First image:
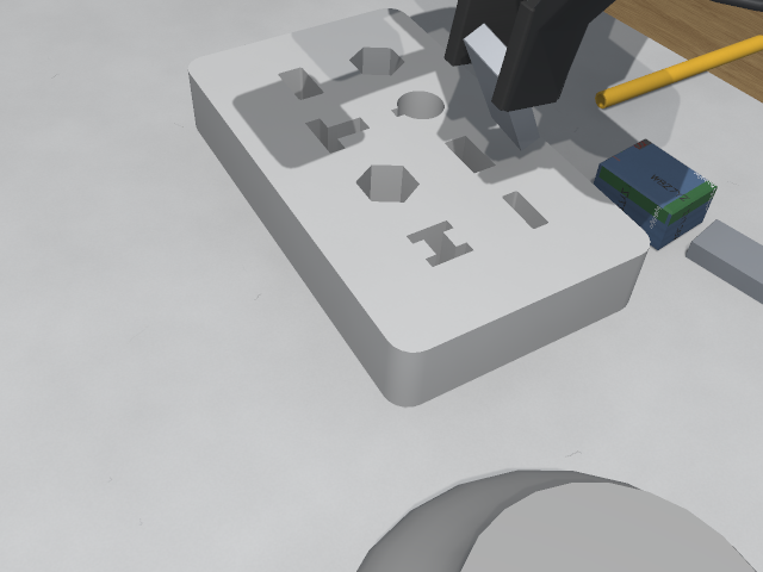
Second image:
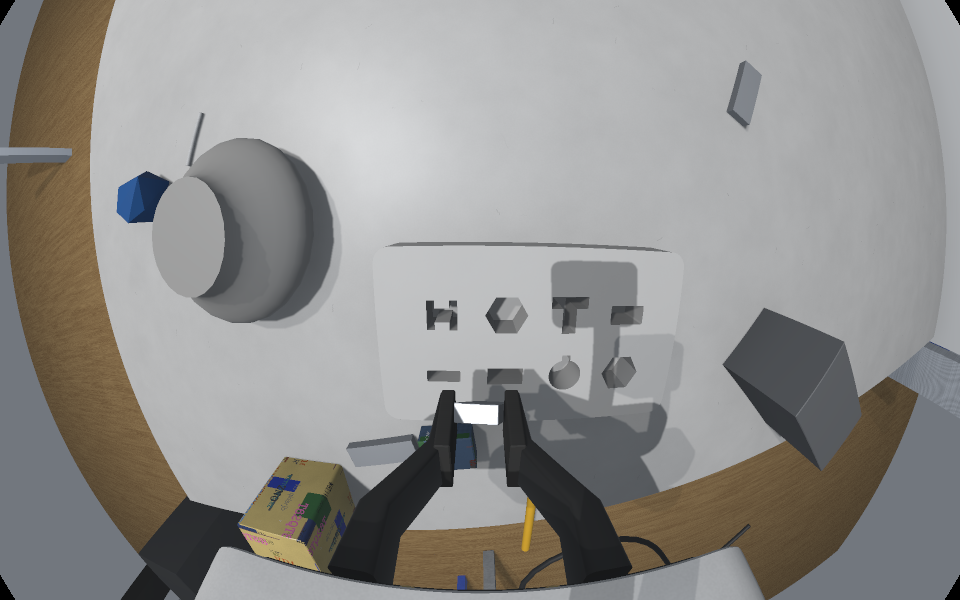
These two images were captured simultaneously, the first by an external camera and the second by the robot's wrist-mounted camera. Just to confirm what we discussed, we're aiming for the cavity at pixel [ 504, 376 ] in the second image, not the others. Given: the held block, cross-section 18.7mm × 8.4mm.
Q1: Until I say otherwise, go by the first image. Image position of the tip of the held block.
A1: [515, 127]
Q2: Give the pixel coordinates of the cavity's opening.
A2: [469, 154]
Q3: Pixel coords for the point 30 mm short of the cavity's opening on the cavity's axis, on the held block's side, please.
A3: [479, 87]
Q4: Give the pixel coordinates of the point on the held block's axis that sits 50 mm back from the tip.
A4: [492, 56]
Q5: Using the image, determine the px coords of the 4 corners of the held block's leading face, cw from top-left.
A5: [491, 117], [509, 104], [540, 137], [521, 151]
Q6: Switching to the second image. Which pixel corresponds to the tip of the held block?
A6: [494, 408]
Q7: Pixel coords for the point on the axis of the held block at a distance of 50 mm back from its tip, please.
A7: [477, 413]
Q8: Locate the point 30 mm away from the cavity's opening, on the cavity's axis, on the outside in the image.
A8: [509, 402]
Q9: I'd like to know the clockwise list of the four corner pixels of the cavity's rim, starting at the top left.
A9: [487, 368], [522, 368], [522, 383], [487, 384]
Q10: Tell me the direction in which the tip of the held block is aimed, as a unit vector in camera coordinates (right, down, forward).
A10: [0.18, 0.27, 0.95]
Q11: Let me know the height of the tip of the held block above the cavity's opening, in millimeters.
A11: 11.6 mm
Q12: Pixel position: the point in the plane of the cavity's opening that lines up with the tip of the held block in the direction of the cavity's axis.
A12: [493, 398]
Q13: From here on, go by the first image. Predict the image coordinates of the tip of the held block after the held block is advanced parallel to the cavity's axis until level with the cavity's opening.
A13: [510, 152]
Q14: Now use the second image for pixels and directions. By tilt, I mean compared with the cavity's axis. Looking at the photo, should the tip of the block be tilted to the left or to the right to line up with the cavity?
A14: To the left.
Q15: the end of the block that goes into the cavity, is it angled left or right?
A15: right
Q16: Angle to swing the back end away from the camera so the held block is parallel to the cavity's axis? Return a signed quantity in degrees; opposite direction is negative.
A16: 30.4
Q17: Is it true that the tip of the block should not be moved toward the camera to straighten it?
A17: No
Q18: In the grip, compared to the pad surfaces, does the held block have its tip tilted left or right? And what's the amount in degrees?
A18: right, 10.2°
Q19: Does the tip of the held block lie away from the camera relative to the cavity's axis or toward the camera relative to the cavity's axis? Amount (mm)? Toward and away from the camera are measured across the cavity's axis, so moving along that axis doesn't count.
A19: away, 13.8 mm
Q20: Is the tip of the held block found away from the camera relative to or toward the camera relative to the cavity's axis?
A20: away
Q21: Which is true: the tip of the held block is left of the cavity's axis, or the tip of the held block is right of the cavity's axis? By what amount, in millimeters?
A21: left, 8.3 mm
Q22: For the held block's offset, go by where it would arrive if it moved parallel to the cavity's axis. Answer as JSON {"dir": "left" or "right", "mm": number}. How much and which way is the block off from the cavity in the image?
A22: {"dir": "left", "mm": 8.3}
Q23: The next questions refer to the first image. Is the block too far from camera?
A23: Yes
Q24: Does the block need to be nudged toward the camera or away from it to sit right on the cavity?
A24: Toward it
